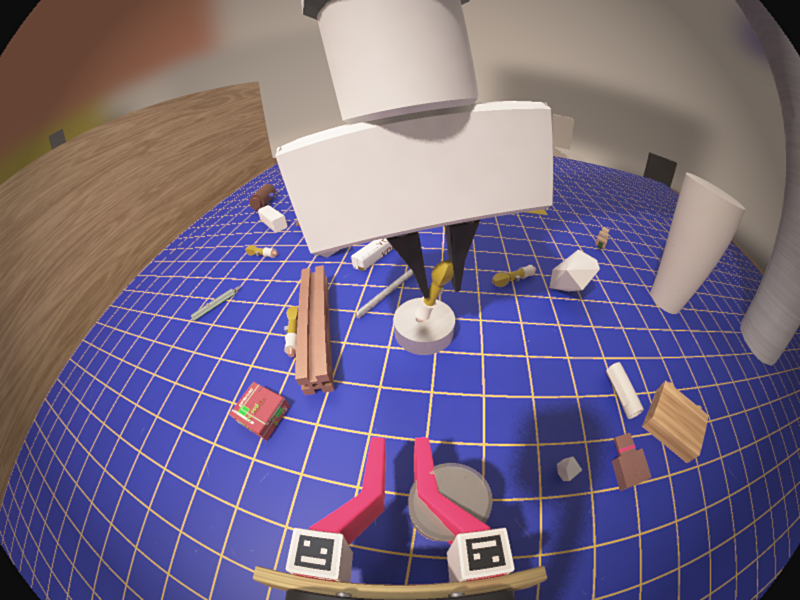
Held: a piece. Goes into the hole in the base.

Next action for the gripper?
Swing the piece's tail end 19° to the left, pivoting on its tip. Move the piece 4 mm away from the viewer. Then slide it straight in.

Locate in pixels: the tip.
[420, 318]

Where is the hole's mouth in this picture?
[419, 319]

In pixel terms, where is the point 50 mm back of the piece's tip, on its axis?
[448, 262]

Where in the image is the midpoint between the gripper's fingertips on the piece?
[441, 291]

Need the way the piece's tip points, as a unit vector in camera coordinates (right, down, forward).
[-0.28, 0.69, 0.67]

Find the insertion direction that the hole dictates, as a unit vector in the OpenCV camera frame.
[0.05, 0.74, 0.67]

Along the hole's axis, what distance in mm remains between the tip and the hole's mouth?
4 mm

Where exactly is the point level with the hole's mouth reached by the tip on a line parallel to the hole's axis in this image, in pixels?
[420, 323]

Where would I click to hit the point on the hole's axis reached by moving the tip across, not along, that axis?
[419, 314]

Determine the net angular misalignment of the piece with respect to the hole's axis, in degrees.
19°
